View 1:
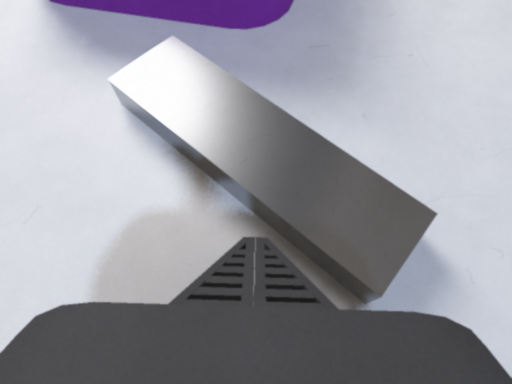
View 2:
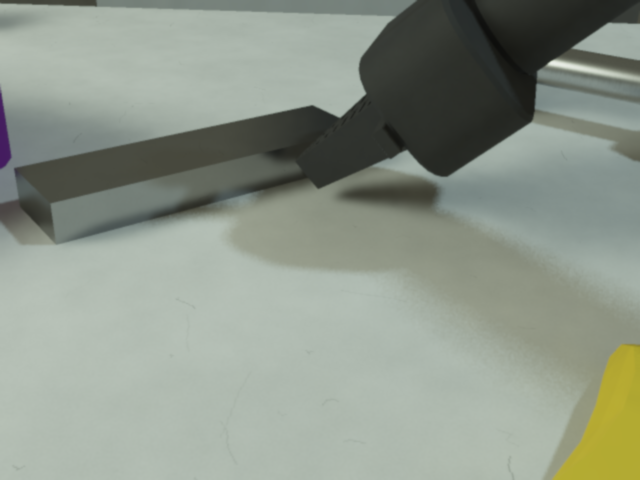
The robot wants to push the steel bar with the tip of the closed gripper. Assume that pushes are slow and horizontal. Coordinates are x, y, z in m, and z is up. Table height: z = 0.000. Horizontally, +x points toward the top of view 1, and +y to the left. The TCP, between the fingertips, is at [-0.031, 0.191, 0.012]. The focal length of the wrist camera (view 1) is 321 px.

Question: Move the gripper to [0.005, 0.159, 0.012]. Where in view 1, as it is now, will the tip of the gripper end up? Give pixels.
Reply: [324, 179]

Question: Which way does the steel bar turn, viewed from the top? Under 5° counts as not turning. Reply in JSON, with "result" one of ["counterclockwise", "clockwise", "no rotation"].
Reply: {"result": "counterclockwise"}

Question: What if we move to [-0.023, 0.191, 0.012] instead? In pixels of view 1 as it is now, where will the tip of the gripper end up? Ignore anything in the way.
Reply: [254, 237]

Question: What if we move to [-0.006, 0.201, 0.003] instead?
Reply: [234, 209]

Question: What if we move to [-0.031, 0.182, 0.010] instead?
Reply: [275, 256]

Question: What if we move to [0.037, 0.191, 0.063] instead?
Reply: [256, 34]

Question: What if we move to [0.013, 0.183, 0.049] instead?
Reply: [276, 112]

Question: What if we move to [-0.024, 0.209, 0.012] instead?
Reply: [211, 240]
